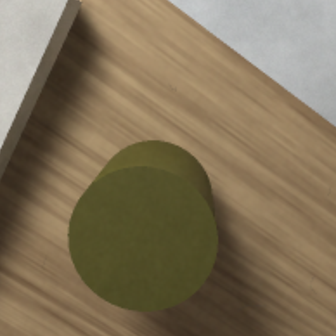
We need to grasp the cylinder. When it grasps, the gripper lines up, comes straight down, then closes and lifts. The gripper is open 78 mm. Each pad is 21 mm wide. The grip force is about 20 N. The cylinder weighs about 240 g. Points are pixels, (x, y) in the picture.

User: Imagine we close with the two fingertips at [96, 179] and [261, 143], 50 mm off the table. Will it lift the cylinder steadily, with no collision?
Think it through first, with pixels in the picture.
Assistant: Way in: a finger hits the cylinder at [83, 192].
Answer: No.
